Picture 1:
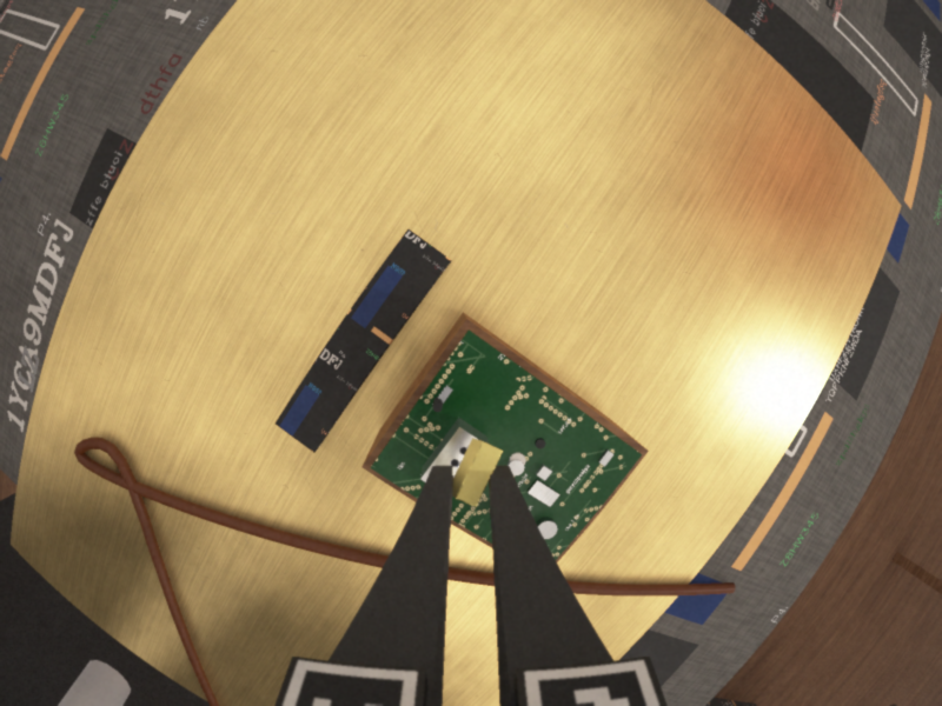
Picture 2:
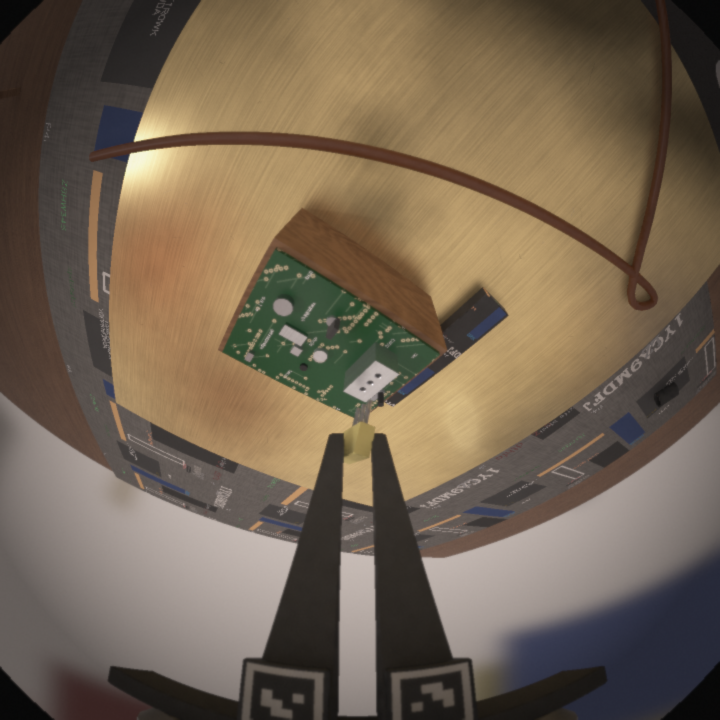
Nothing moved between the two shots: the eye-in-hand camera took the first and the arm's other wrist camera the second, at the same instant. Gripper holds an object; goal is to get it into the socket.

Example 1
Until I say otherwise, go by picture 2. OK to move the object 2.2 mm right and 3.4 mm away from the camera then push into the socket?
Not yet. That move goes the wrong way. Tilt the object's rear end 10° right and 13° toward the camera, pivoting on its tip. Twist it 8° clockwise, as seen from its rear end. Move the object 2.2 mm right and 3.4 mm toward the camera. Then guide it straight in.
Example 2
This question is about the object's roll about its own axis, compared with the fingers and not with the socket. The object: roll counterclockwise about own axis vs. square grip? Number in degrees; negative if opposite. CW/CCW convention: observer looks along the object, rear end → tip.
-26
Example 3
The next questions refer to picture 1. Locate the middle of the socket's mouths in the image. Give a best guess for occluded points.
[454, 463]
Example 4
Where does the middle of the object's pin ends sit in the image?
[462, 463]
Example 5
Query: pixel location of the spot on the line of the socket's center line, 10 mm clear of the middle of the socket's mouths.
[455, 475]
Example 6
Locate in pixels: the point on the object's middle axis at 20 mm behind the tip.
[477, 473]
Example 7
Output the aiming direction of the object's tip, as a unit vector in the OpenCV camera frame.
[-0.21, 0.09, 0.97]
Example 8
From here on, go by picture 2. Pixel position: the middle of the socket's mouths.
[370, 383]
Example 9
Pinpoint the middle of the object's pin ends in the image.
[364, 404]
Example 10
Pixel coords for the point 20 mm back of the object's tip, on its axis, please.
[353, 452]
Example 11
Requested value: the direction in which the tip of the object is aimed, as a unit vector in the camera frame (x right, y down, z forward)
[0.21, -0.80, 0.57]
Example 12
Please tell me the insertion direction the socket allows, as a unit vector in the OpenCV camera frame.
[0.04, -0.66, 0.75]
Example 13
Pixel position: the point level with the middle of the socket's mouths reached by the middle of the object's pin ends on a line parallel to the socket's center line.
[364, 388]
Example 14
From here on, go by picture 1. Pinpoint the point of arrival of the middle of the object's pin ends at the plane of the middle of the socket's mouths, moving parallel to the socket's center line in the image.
[461, 453]
